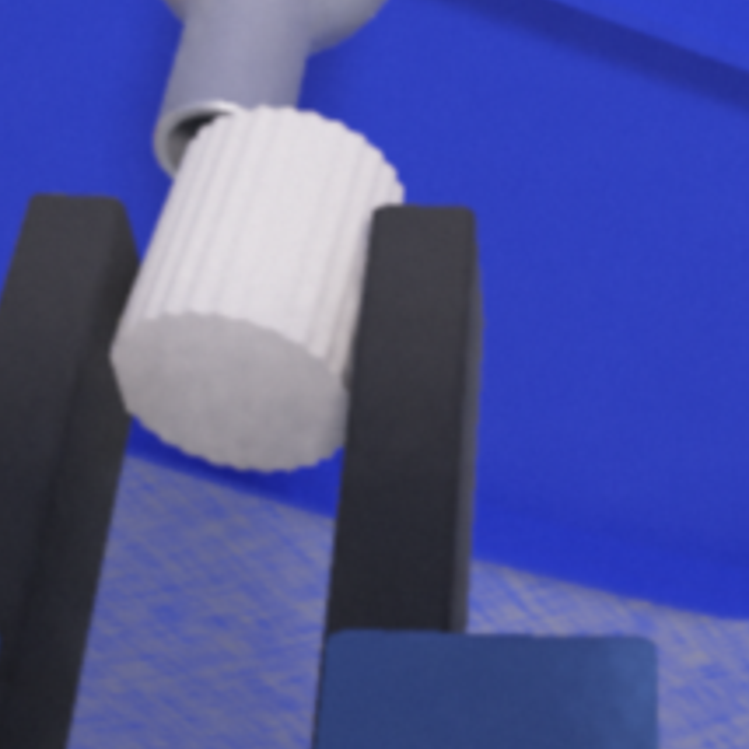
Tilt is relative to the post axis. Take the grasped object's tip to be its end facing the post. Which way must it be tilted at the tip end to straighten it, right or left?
left

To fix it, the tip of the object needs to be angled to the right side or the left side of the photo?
It needs to be angled to the left side.

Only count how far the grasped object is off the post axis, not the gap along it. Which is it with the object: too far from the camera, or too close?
Too close to the camera, 2 mm.

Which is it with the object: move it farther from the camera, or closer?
Move it farther from the camera, 2 mm.
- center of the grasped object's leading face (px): [293, 192]
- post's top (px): [218, 153]
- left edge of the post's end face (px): [153, 139]
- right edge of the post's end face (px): [283, 168]
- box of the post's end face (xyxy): [153, 104, 284, 200]
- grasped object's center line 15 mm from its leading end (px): [245, 345]
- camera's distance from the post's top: 13.4 cm

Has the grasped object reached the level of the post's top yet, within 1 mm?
no
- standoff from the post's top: 4 mm
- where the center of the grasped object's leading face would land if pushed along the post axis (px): [300, 154]
